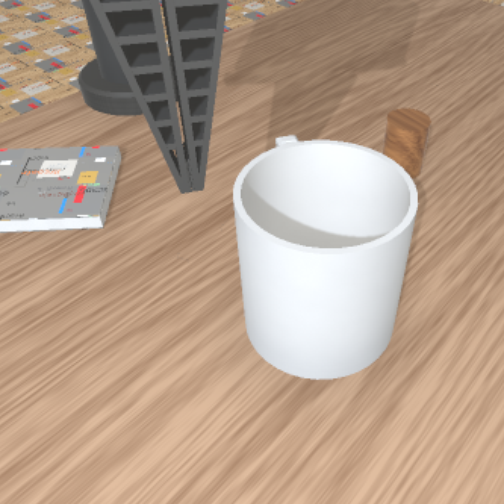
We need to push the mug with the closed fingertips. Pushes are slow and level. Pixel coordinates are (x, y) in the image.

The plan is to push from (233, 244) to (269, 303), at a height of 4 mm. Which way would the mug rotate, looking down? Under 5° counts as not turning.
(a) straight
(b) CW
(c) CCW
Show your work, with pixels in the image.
In the image, it goes mostly down.
The center of mass is at (318, 262). Projected to the push's height, it's at (316, 304).
The push's line passes left of the center of mass.
Pushing down, left of the center of mass, turns it counterclockwise.
Answer: c
